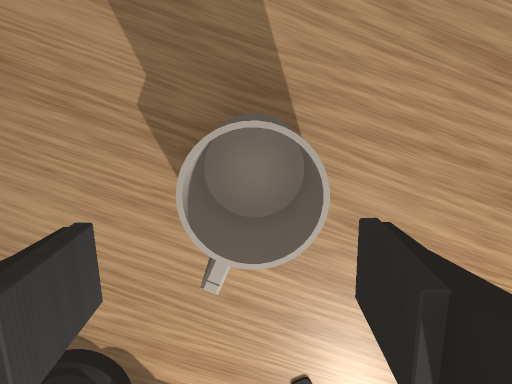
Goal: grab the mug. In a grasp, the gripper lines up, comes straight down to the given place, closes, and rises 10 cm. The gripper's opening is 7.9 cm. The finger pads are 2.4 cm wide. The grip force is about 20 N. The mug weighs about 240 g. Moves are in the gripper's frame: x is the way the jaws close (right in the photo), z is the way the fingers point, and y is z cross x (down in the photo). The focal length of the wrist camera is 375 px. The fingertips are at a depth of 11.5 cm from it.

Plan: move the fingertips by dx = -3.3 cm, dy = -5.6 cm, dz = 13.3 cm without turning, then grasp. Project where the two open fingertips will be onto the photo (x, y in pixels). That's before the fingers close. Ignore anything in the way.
(124, 87) and (252, 85)

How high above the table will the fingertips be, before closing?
5.0 cm

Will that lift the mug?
No

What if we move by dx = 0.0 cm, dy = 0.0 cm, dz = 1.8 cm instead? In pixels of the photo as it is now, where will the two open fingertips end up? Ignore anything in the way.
(119, 241) and (343, 238)

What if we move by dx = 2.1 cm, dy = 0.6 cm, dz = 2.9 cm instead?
(186, 245) and (392, 242)

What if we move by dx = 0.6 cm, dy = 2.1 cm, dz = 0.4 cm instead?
(128, 317) and (367, 313)

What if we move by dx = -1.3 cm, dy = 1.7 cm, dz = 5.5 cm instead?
(123, 247) and (295, 245)

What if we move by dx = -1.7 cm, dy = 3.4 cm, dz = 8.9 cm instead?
(141, 252) and (283, 249)

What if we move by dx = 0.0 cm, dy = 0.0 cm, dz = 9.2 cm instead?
(167, 191) and (313, 188)

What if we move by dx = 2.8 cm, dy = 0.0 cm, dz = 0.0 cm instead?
(191, 261) and (450, 257)
